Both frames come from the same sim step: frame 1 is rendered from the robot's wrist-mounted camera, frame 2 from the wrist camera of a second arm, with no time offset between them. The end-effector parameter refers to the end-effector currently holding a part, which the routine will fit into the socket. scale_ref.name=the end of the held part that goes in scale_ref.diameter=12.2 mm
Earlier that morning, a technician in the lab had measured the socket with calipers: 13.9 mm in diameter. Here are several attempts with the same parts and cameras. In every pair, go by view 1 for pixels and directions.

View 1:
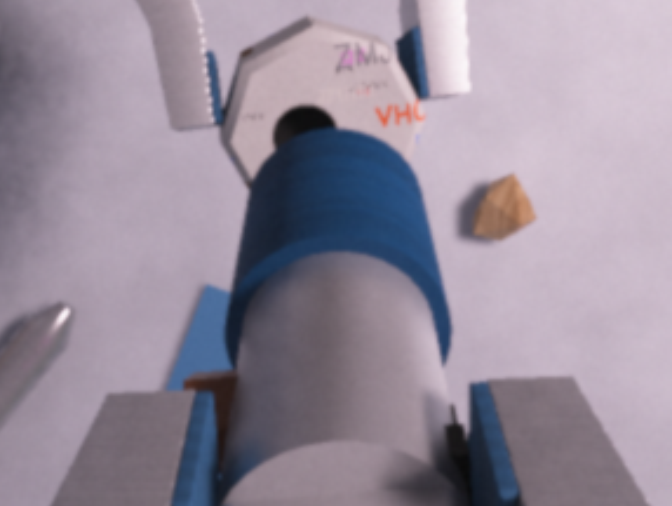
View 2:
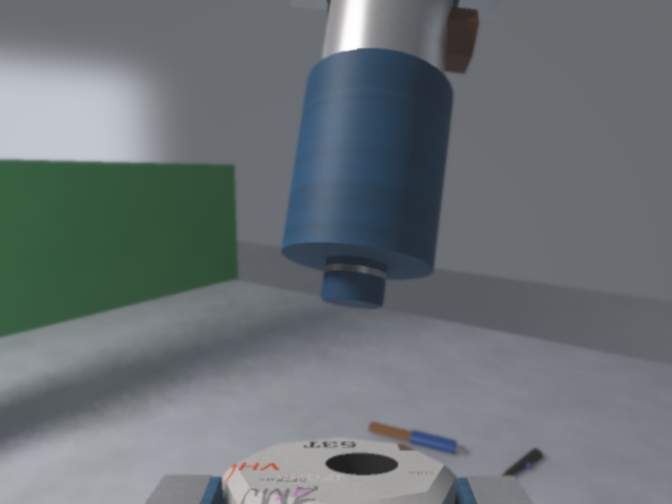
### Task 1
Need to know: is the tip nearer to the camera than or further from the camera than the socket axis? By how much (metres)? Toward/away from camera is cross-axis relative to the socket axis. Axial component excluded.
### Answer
Further, 0.0013 m

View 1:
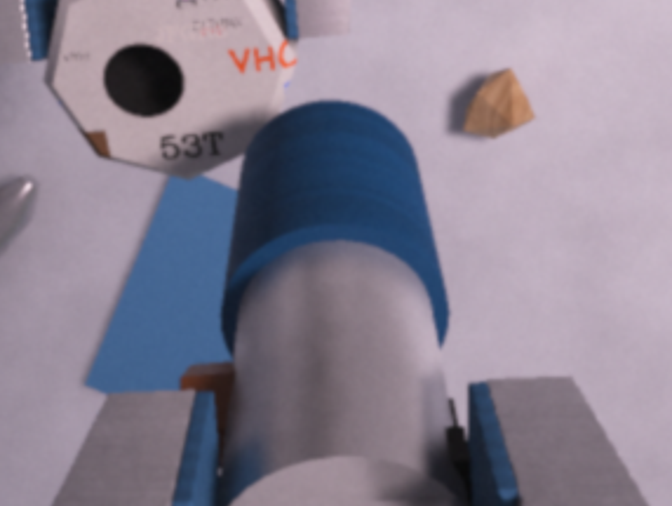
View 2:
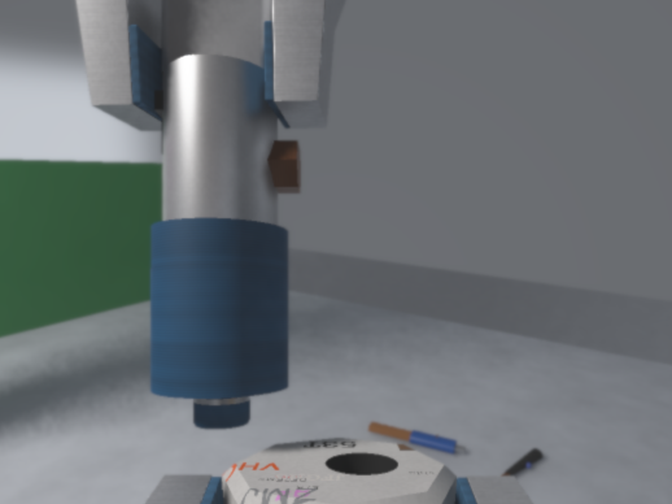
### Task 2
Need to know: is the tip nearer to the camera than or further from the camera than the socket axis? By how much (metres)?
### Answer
Further, 0.0061 m

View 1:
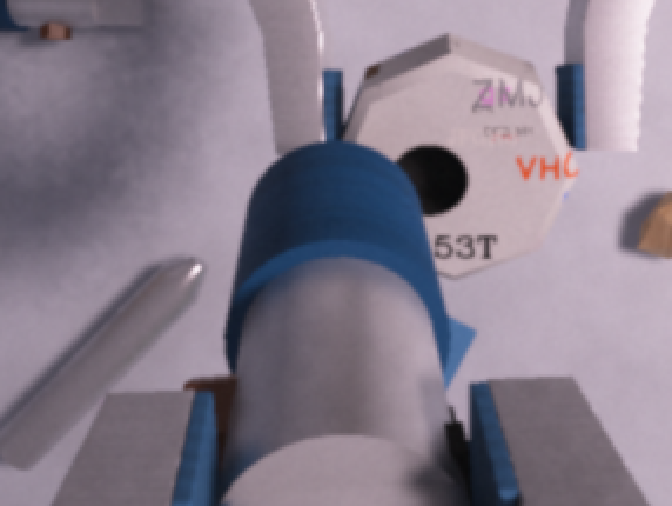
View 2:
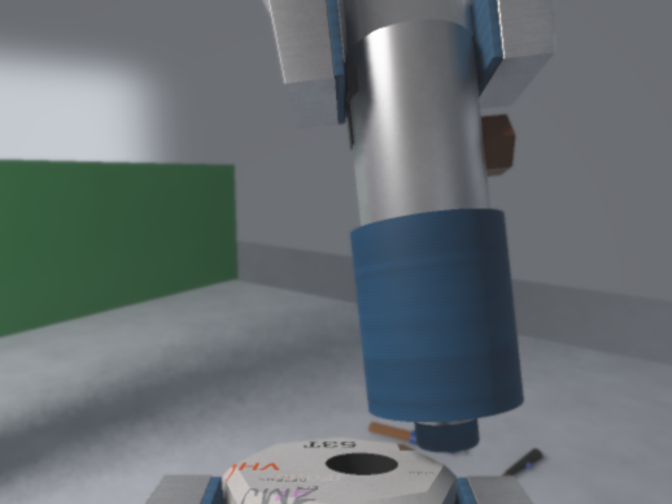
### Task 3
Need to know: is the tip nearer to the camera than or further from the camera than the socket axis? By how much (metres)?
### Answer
Further, 0.0047 m

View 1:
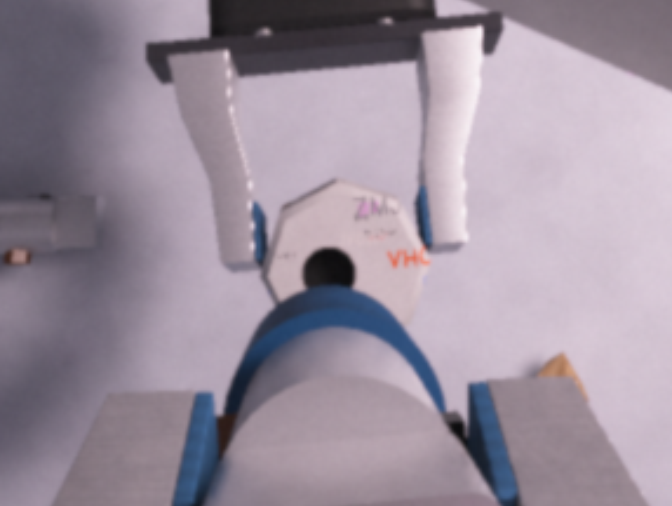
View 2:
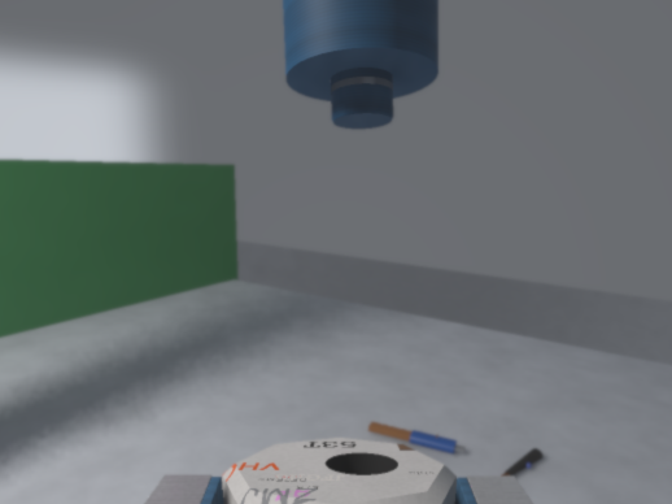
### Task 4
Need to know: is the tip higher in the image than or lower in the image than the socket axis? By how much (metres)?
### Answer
Lower, 0.0027 m
